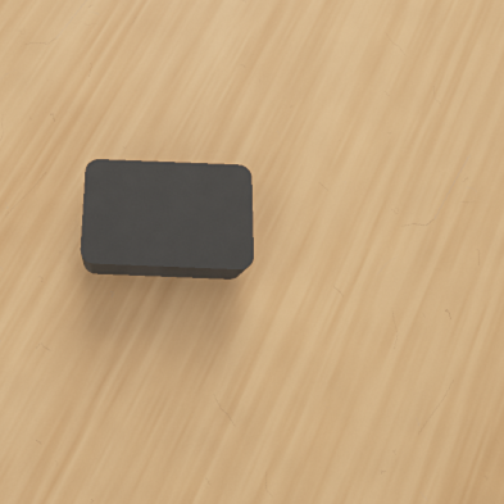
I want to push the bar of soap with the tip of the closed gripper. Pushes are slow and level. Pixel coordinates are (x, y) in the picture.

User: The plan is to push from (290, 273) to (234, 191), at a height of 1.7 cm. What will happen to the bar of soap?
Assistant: It slides, and turns counterclockwise by about 20° (seen from above).
